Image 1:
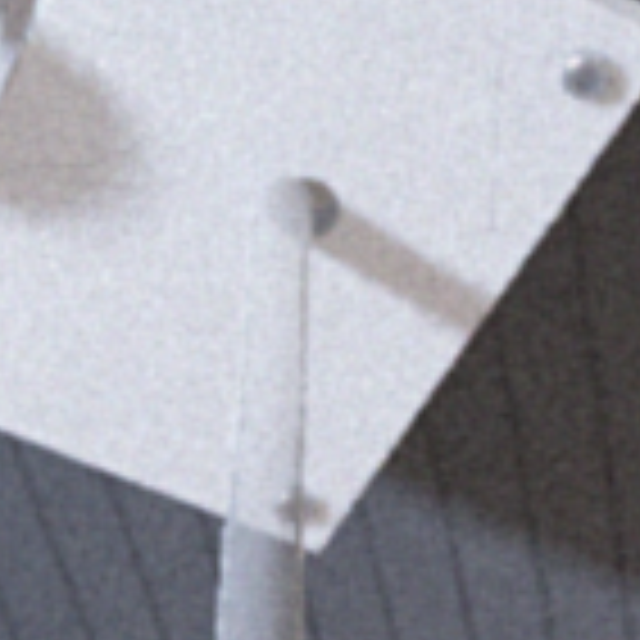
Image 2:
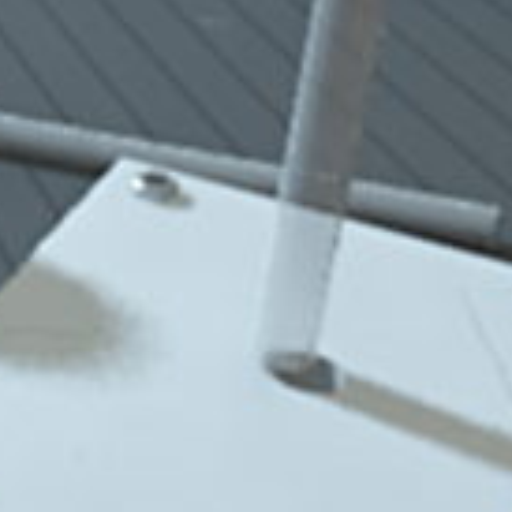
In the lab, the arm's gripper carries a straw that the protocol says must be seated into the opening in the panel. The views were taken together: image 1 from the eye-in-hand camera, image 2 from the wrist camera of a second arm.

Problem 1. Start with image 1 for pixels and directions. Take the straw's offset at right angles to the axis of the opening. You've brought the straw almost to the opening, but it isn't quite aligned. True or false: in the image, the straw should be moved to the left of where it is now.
False

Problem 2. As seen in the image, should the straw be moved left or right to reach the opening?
Right

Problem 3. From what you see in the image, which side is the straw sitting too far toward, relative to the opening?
The left

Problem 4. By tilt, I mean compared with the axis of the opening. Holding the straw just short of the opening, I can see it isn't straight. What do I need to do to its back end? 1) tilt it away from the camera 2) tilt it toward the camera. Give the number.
1

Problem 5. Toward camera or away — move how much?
1.1 mm away from the camera.

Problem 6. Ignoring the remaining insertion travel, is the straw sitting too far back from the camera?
No.

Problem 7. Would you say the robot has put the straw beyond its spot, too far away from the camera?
No
